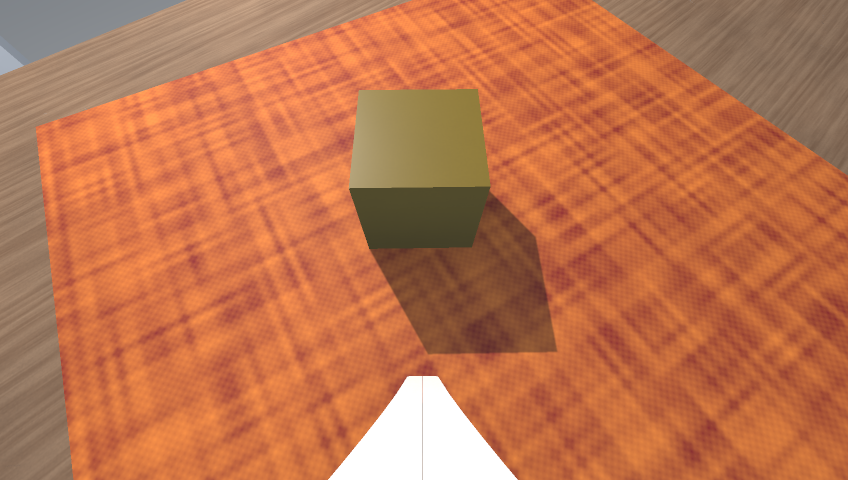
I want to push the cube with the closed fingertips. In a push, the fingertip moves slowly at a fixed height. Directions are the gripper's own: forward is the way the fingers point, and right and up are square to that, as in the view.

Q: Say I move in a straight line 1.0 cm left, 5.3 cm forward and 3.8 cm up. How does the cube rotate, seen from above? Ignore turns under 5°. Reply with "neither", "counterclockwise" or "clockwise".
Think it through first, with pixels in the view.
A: The push goes from (422, 379) to (398, 206).
In the view, it goes mostly up.
The center of mass is at (419, 174). Projected to the push's height, it's at (419, 195).
The push's line passes left of the center of mass.
Pushing up, left of the center of mass, turns it clockwise.
Answer: clockwise

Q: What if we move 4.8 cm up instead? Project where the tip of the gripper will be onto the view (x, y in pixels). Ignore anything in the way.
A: (422, 249)

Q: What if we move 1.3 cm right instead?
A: (462, 379)
